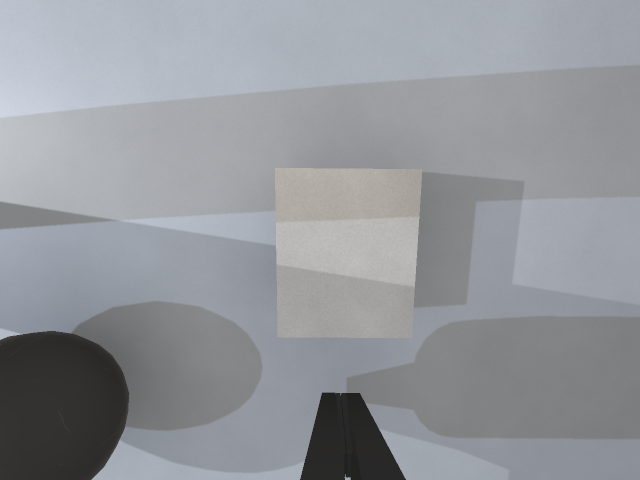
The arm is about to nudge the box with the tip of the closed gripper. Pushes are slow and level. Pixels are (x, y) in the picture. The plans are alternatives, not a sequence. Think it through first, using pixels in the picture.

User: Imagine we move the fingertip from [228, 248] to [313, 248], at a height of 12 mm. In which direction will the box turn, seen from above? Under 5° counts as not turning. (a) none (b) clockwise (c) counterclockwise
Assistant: Center of mass: [343, 248]
Looking along the push, its line passes 1 mm right of the center of mass.
That leaves almost no lever to turn it.
Answer: a

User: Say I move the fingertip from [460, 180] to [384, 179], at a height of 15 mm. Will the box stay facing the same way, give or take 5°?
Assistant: Center of mass: [343, 248]
Looking along the push, its line passes 27 mm right of the center of mass.
Pushing on the right turns it counterclockwise.
Answer: No

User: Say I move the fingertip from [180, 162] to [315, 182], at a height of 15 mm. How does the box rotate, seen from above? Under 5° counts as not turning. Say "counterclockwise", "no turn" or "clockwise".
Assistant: Center of mass: [343, 248]
Looking along the push, its line passes 24 mm left of the center of mass.
Pushing on the left turns it clockwise.
Answer: clockwise

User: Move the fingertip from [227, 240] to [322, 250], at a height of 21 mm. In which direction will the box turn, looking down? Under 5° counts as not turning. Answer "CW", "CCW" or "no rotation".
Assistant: Center of mass: [343, 248]
The line of the push goes through the center of mass.
That leaves almost no lever to turn it.
Answer: no rotation

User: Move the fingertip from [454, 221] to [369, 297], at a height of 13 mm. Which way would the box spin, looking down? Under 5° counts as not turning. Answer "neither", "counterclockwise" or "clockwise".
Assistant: Center of mass: [343, 248]
Looking along the push, its line passes 22 mm left of the center of mass.
Pushing on the left turns it clockwise.
Answer: clockwise

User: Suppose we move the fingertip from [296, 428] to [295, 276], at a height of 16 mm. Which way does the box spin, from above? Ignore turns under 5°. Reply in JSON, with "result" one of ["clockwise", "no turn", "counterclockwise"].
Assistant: Center of mass: [343, 248]
Looking along the push, its line passes 19 mm left of the center of mass.
Pushing on the left turns it clockwise.
Answer: {"result": "clockwise"}
